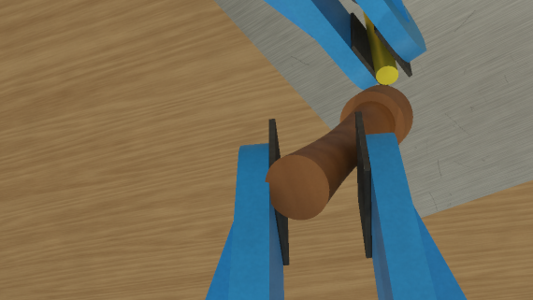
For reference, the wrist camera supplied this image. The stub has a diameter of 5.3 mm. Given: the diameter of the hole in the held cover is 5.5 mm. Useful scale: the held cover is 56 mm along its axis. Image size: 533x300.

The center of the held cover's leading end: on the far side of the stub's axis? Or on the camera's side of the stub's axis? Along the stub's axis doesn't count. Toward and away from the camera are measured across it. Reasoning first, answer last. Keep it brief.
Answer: Leading end at [382, 116], stub at [387, 75]
Gap along the axis ≈ 11.3 mm
Pushed straight on, it lands at [376, 85]
Its miss has a component of 7.7 px away from the camera
Scale that way ≈ 3.47 px/mm
Offset = 7.7 / 3.47 = 2.2 mm
Final answer: Far side
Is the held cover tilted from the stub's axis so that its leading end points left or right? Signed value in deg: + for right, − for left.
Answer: 14
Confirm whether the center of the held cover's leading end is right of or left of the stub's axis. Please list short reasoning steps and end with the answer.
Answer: Leading end at [382, 116], stub at [387, 75]
Gap along the axis ≈ 11.3 mm
Pushed straight on, it lands at [376, 85]
Its miss has a component of 13.0 px left
Scale that way ≈ 4.32 px/mm
Offset = 13.0 / 4.32 = 3.0 mm
Final answer: Left
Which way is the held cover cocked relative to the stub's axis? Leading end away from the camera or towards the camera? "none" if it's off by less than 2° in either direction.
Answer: Away
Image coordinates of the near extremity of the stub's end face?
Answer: [385, 66]
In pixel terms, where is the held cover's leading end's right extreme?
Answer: [412, 110]
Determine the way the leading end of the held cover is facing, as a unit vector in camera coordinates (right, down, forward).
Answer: [0.29, -0.28, 0.91]
